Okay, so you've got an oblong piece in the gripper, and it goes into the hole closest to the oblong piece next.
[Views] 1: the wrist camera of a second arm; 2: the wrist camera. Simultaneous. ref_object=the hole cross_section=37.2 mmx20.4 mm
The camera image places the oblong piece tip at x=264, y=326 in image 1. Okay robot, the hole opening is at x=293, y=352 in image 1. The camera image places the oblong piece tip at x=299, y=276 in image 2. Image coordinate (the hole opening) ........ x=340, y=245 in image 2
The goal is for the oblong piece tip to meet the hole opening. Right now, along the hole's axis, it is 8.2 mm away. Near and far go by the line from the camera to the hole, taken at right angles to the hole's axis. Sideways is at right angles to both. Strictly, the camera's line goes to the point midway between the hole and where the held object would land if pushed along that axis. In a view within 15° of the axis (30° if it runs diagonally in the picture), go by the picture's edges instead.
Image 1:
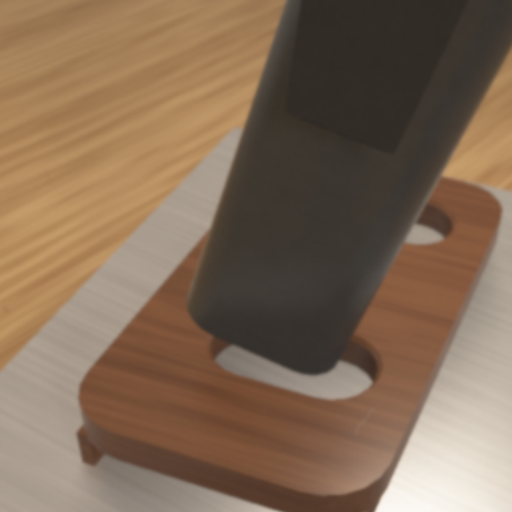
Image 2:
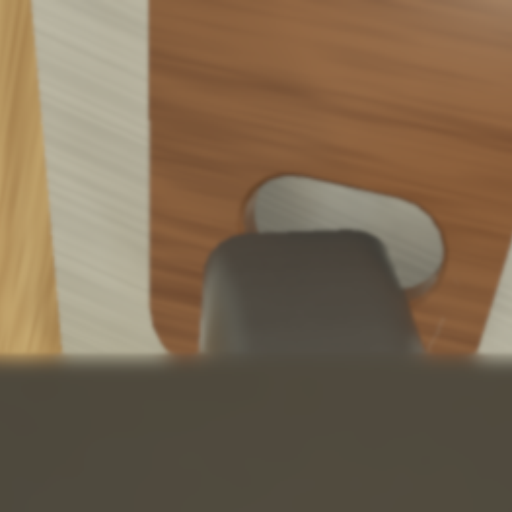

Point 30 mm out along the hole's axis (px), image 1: x=296, y=232
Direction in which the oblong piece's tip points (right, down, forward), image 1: [-0.35, 0.57, 0.75]
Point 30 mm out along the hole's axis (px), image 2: x=298, y=321
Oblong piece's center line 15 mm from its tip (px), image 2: x=305, y=319
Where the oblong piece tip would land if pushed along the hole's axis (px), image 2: x=310, y=257
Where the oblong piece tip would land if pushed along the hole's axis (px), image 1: x=265, y=356

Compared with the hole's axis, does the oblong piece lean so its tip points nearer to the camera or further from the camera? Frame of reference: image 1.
Further

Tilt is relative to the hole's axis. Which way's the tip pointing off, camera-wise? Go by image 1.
Away from the camera.

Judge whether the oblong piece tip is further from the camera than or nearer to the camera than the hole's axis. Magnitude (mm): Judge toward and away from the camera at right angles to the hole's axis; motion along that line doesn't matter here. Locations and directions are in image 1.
1.6 mm nearer

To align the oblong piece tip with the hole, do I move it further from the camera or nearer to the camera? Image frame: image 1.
Further

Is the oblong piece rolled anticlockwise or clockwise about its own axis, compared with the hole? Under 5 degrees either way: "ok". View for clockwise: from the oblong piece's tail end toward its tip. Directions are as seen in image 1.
Anticlockwise

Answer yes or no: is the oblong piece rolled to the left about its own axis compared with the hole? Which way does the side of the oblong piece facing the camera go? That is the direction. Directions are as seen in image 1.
No
